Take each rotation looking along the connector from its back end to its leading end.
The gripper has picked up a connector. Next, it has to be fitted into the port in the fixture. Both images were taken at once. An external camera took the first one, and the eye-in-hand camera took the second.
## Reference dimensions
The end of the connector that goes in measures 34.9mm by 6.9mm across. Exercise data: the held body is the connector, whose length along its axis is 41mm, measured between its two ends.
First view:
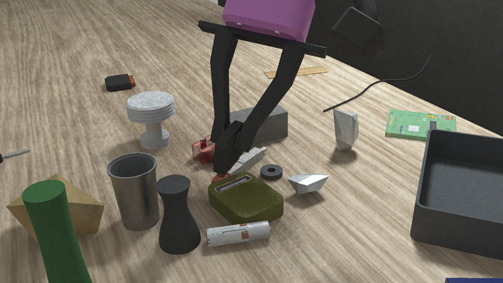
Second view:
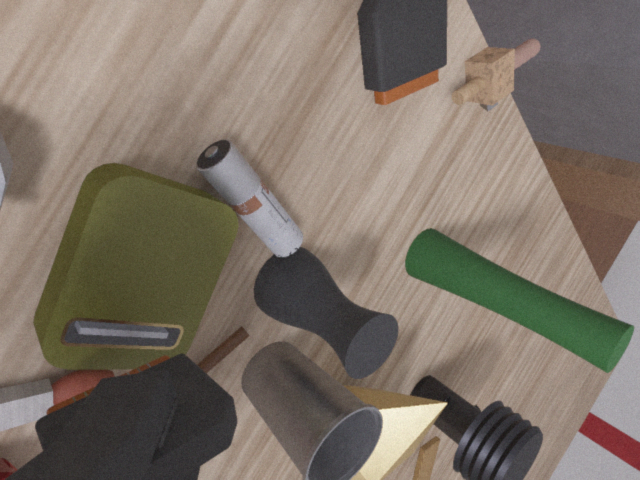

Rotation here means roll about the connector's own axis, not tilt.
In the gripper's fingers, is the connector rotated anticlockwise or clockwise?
clockwise

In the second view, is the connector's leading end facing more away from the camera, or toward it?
away
